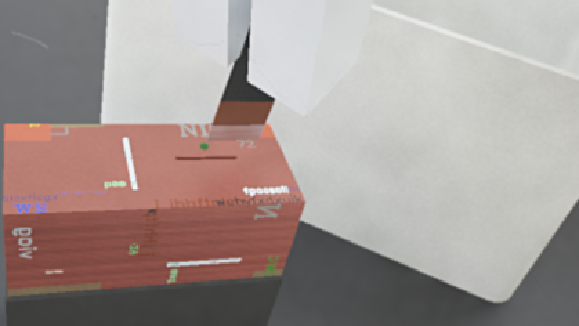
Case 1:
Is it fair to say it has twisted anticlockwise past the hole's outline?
Yes
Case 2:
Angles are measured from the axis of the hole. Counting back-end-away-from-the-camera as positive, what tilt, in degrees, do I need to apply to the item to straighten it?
-3.2 degrees
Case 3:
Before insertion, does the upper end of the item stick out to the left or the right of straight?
right
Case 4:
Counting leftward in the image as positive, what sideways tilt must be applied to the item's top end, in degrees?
7.3°
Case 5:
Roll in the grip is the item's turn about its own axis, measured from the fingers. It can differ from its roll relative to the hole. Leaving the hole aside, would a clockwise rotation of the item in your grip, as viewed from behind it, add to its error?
Yes
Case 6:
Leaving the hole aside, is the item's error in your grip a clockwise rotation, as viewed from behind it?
Yes
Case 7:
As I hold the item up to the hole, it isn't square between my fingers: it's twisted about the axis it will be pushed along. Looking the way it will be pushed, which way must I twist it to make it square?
Counterclockwise
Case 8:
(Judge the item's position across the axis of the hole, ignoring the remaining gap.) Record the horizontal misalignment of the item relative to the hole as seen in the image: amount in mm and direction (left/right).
4.5 mm right
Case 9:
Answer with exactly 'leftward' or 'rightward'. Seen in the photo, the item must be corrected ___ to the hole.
leftward
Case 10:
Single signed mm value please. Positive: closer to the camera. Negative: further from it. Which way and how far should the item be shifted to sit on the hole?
1.7
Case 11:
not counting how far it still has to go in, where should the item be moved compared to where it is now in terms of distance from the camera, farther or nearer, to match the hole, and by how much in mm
nearer, 1.7 mm
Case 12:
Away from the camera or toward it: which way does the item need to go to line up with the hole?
toward
